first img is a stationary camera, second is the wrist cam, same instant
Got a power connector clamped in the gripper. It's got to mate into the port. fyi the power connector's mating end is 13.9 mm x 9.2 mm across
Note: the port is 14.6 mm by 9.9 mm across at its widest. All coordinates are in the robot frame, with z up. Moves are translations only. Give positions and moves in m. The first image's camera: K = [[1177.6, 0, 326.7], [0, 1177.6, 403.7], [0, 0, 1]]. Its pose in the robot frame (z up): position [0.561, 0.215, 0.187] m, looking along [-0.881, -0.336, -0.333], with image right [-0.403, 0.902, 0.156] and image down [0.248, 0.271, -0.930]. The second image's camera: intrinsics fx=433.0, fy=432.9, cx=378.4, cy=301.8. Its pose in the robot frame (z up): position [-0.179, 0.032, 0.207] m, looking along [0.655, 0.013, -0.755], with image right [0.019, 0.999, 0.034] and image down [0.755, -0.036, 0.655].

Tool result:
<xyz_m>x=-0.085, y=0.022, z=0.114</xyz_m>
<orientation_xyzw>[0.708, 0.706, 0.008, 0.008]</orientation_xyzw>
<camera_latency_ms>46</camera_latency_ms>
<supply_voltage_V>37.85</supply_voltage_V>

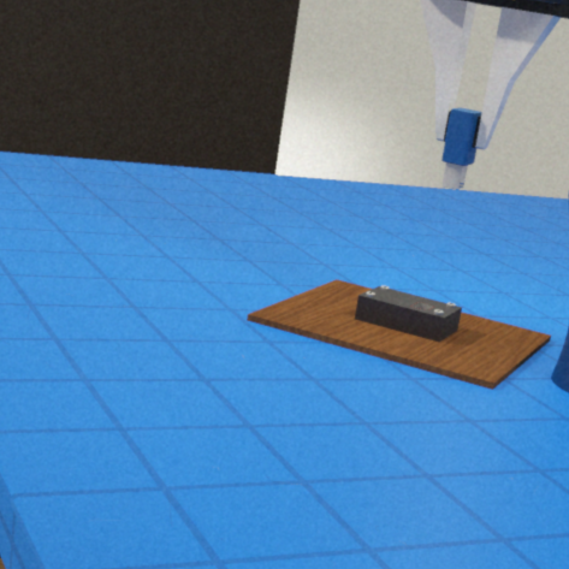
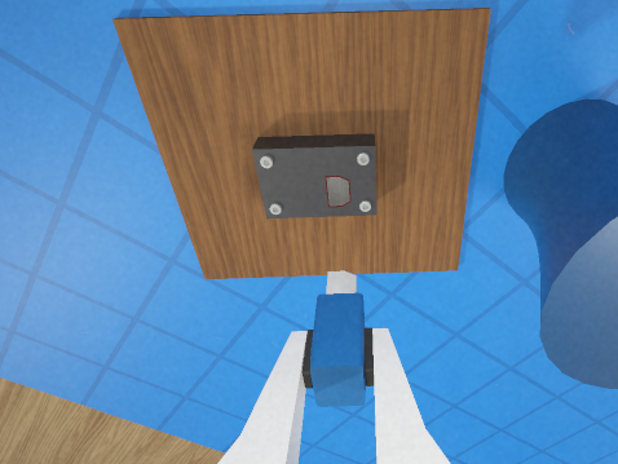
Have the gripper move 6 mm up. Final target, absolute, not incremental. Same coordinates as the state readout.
x=-0.085, y=0.022, z=0.120

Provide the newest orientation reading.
[0.708, 0.706, 0.008, 0.008]
